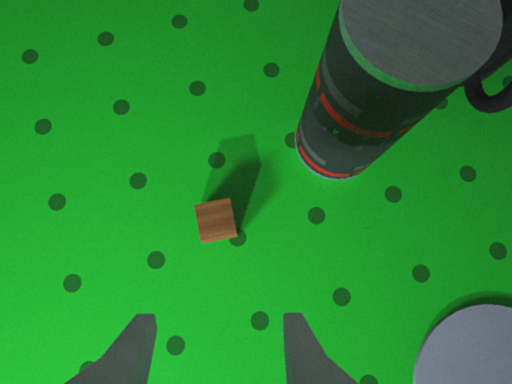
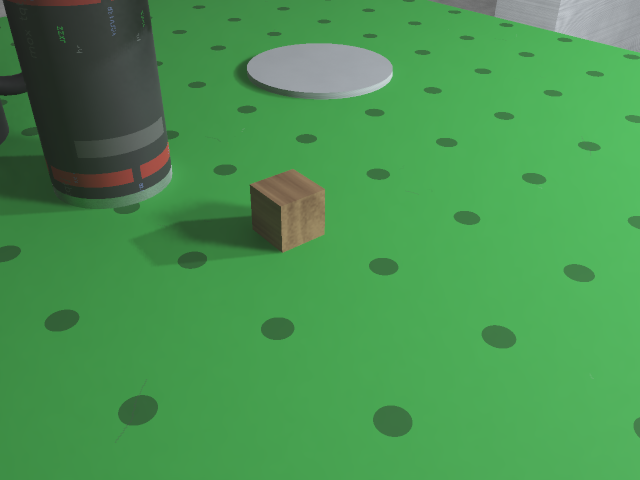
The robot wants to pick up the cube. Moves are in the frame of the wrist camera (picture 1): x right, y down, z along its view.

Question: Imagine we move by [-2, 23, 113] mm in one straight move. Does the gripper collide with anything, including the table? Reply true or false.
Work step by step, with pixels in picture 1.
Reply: Path of the gripper's tip: [219, 321] to [232, 300]
Height above the table: 101 mm to -14 mm
After 98 mm, a finger hits the table at [278, 308].
Answer: true

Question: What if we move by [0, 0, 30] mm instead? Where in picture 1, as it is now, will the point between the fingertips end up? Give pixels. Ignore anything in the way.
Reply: [226, 299]

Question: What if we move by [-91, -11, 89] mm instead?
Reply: [75, 253]

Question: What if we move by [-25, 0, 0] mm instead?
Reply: [149, 321]

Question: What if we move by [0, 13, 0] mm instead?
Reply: [219, 357]

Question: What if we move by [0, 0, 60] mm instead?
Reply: [230, 283]

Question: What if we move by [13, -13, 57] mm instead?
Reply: [257, 259]

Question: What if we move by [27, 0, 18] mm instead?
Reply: [291, 307]

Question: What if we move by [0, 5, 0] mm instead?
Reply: [219, 336]
